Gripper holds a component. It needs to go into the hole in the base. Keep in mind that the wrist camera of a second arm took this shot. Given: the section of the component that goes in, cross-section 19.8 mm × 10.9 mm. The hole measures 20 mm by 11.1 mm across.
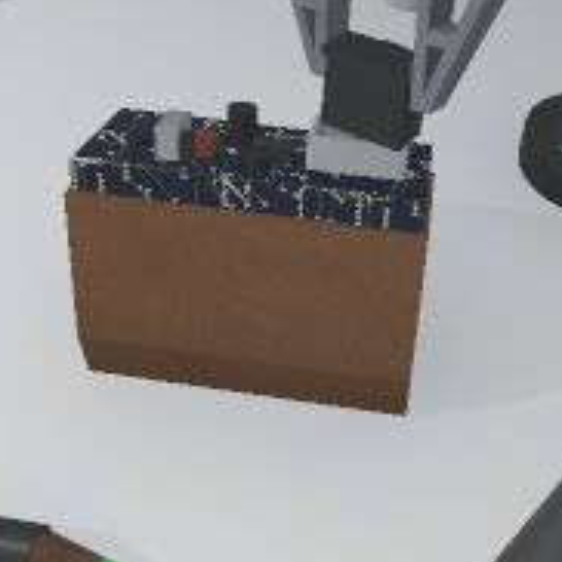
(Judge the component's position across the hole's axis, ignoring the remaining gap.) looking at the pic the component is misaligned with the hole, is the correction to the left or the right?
to the left
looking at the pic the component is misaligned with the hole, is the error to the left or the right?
to the right
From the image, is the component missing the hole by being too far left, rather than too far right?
No
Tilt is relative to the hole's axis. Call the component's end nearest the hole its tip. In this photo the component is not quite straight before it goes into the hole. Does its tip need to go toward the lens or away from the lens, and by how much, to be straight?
Toward the lens, 4°
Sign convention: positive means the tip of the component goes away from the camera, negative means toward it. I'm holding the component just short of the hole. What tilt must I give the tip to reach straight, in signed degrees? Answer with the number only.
-4
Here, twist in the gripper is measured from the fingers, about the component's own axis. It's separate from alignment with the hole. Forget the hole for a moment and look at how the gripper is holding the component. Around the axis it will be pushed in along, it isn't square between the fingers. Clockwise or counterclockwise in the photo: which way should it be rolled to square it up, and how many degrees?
clockwise, 9 degrees
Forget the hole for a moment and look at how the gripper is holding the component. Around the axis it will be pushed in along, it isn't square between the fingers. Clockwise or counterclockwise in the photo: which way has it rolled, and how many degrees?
counterclockwise, 9 degrees
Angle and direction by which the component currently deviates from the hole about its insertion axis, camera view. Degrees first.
22° clockwise
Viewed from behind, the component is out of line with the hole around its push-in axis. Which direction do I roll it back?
Counterclockwise
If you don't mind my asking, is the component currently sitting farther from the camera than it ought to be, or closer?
closer
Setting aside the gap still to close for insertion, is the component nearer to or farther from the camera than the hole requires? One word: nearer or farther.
nearer
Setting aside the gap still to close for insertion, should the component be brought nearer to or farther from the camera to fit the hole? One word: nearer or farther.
farther
